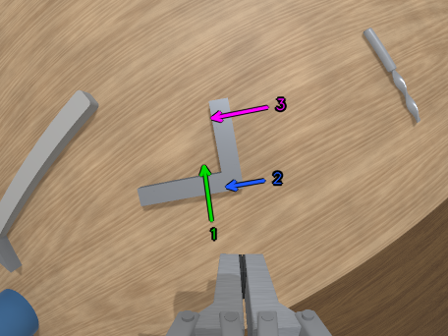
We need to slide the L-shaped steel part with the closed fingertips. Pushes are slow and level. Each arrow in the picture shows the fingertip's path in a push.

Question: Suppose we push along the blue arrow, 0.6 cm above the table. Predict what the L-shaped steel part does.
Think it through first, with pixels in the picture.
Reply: The push goes from (263, 180) to (227, 186).
In the picture, it goes mostly left.
The center of mass is at (203, 166).
The push's line passes below the center of mass.
Pushing left, below the center of mass, turns it clockwise.
Answer: It slides, and turns clockwise by about 20° (seen from above).
